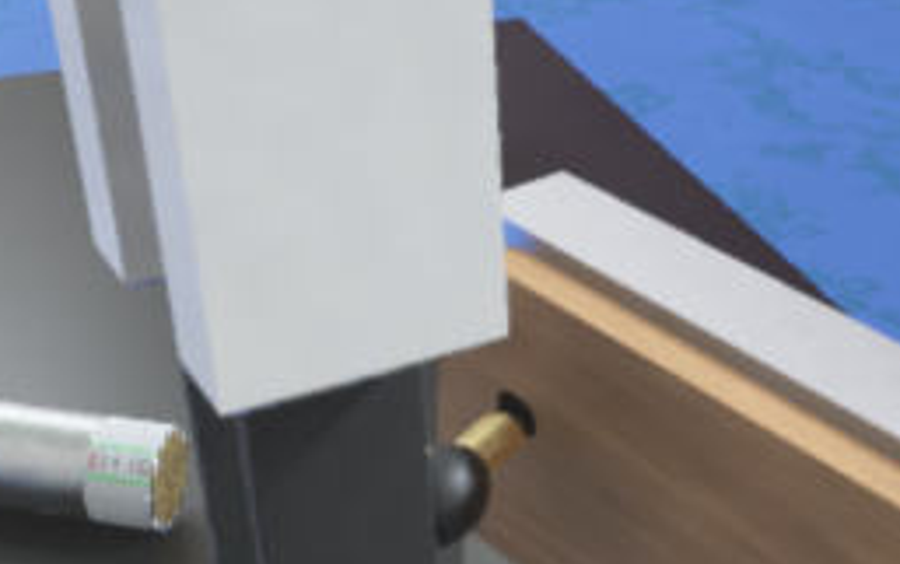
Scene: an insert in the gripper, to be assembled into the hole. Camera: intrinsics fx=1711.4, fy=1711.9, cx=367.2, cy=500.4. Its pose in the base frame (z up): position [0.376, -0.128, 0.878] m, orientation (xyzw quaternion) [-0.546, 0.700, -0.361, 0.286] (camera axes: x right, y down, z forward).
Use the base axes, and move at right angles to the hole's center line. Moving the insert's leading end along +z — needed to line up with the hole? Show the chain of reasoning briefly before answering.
Move down in the image ≈ -1.4 mm, along [-0.60, -0.24, -0.76]
Move farther from the camera ≈ 3.7 mm, along [0.71, 0.28, -0.64]
z: -1.4 × -0.76 + 3.7 × -0.64 = -1.3 mm
Answer: no
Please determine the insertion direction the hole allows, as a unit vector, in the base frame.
[0.37, -0.93, 0.00]
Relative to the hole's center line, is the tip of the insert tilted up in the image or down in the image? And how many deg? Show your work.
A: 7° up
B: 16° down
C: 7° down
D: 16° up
Tip at [504, 430]
10 mm back along its center line: [452, 475]
If it were straight, that would be at [442, 455]
The difference has a component of 22.1 px down in the image
At about 7.95 px/mm, that's 22.1 / 7.95 = 2.8 mm
Its back end leans asin(2.8 / 10) = 16° that way, so its tip points up in the image
Answer: D
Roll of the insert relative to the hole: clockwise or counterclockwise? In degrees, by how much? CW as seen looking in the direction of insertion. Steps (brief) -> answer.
Across its tip, its midline runs from [495, 414] to [514, 446]
Matched to the hole, that would run from [502, 415] to [507, 444]
So it's rolled about 29° counterclockwise
Answer: counterclockwise, 29°
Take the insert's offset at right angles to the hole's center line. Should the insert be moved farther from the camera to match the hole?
Yes
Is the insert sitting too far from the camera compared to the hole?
No
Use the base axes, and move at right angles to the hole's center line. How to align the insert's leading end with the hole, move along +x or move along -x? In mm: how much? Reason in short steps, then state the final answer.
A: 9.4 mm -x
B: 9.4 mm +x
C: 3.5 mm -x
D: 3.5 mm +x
Move down in the image ≈ -1.4 mm, along [-0.60, -0.24, -0.76]
Move farther from the camera ≈ 3.7 mm, along [0.71, 0.28, -0.64]
x: -1.4 × -0.6 + 3.7 × 0.71 = 3.5 mm
Answer: D
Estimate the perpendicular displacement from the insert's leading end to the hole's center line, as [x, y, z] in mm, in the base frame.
[3.4, 1.4, -1.3]
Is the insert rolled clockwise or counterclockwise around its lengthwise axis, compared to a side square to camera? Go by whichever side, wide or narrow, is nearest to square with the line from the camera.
clockwise
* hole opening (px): [516, 414]
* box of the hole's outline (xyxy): [496, 389, 536, 438]
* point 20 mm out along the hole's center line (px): [394, 464]
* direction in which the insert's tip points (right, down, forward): [0.69, -0.59, 0.42]
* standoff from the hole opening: 5.1 mm
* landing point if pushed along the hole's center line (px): [534, 417]
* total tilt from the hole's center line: 16°
